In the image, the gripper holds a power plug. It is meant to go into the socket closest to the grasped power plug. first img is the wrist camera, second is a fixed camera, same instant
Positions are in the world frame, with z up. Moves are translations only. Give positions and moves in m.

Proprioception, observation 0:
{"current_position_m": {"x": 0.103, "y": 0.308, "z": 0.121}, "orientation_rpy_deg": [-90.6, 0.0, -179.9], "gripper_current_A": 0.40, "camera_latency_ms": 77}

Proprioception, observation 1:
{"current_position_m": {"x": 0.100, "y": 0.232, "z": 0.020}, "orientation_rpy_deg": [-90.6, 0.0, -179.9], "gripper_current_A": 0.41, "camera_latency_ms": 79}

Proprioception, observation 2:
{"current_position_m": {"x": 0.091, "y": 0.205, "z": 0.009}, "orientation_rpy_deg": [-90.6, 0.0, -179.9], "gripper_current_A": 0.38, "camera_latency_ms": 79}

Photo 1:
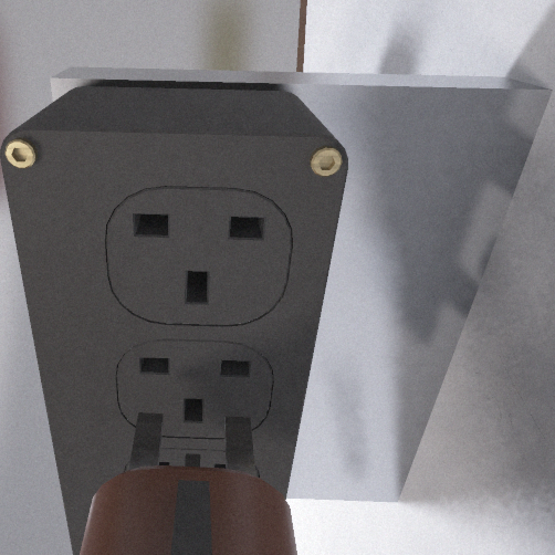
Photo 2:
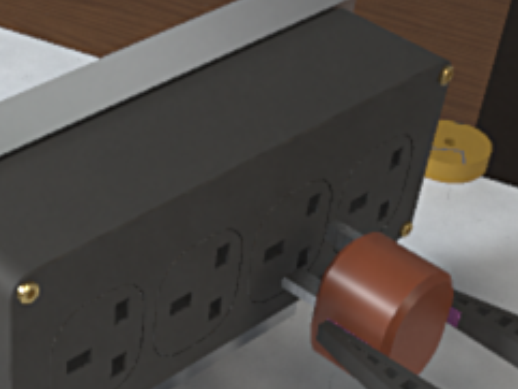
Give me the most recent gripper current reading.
0.38 A
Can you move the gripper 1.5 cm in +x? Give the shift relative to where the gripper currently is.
{"x": 0.015, "y": 0.000, "z": 0.000}
